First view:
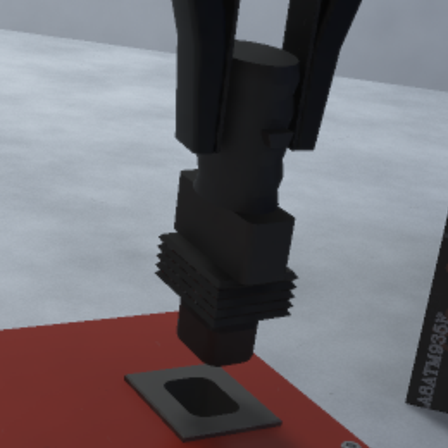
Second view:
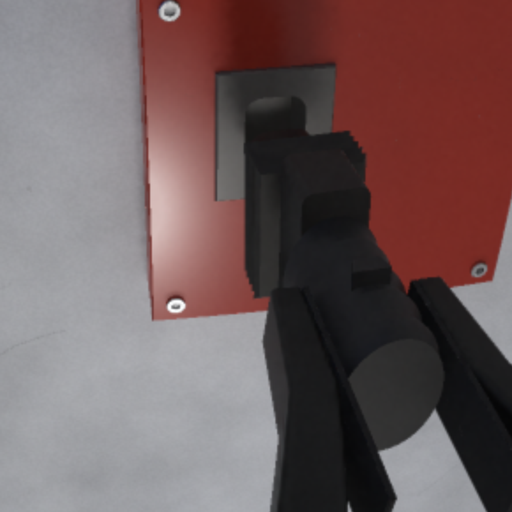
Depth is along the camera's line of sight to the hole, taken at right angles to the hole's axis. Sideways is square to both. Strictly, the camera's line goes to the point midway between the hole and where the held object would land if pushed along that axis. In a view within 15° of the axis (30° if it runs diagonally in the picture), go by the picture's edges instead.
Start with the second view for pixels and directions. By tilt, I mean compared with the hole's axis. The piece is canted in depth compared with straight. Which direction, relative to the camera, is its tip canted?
Away from the camera
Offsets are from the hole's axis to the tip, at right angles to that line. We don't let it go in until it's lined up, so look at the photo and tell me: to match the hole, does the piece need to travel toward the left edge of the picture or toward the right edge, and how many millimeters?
Toward the right edge, 2 mm
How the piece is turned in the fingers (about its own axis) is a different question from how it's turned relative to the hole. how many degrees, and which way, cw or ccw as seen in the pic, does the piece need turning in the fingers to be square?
6° cw
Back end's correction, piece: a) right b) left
b
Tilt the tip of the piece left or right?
Right
